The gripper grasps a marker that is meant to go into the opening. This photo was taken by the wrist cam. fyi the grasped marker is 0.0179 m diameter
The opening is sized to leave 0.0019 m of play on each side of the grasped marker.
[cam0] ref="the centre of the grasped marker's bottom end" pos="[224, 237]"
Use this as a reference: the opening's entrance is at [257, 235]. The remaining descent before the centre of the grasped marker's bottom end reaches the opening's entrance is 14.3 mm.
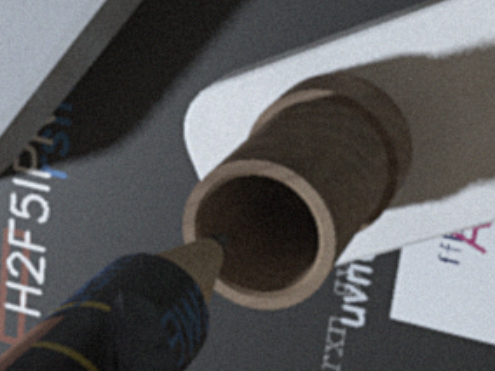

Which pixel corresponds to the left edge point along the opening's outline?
[198, 226]

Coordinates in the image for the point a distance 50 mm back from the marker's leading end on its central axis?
[108, 353]

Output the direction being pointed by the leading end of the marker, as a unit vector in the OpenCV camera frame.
[0.39, -0.25, 0.89]

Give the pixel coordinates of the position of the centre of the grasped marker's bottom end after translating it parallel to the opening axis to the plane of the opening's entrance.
[250, 209]

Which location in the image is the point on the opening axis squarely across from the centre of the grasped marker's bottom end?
[231, 264]

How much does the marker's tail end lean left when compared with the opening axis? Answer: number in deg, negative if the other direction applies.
-0.8

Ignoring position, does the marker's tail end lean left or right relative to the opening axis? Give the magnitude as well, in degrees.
Right, 0.8°

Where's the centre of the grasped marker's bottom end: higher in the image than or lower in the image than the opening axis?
Higher

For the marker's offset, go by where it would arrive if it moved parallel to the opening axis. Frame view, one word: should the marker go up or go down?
down

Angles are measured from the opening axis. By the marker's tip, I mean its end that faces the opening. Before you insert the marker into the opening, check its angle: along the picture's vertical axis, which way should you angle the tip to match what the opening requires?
Up
